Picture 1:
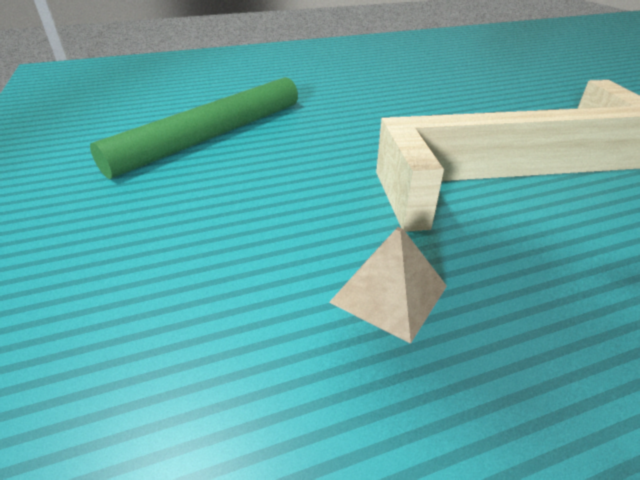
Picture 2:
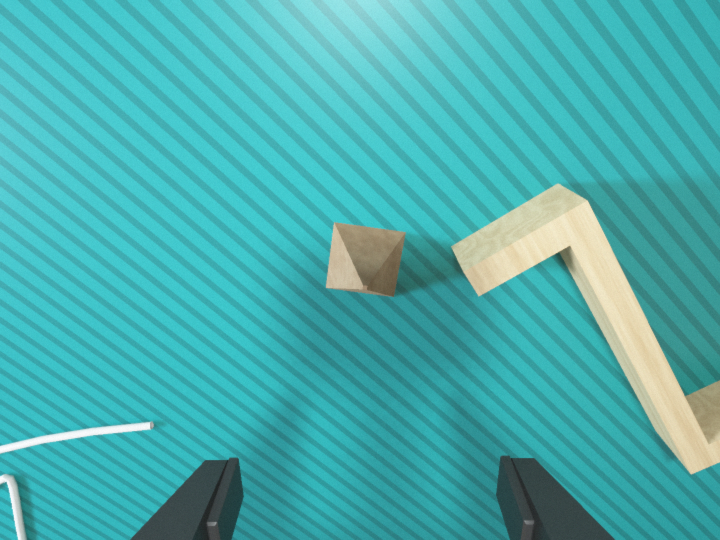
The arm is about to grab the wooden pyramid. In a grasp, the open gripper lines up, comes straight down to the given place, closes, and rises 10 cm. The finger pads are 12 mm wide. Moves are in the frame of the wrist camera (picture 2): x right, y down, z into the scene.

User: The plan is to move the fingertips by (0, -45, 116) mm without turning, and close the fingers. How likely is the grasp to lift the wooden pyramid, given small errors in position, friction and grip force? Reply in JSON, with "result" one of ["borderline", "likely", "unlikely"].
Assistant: {"result": "borderline"}

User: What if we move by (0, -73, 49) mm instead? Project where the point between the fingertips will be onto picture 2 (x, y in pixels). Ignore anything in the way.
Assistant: (366, 199)

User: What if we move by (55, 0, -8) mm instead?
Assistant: (619, 492)

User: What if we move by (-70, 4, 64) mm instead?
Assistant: (176, 413)

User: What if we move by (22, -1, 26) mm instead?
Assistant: (443, 436)
